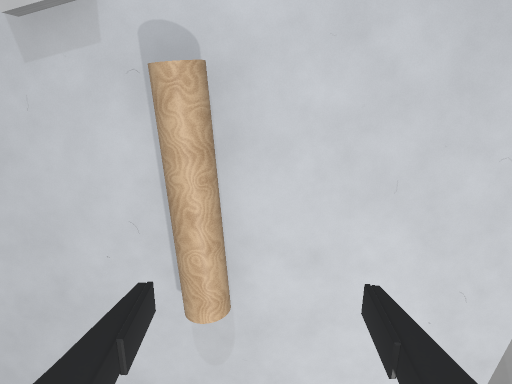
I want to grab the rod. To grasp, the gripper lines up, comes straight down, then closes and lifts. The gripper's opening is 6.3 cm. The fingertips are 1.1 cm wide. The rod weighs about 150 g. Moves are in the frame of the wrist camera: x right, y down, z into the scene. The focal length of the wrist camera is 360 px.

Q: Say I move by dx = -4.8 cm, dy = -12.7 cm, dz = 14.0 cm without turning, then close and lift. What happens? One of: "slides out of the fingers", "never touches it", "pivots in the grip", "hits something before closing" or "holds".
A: slides out of the fingers
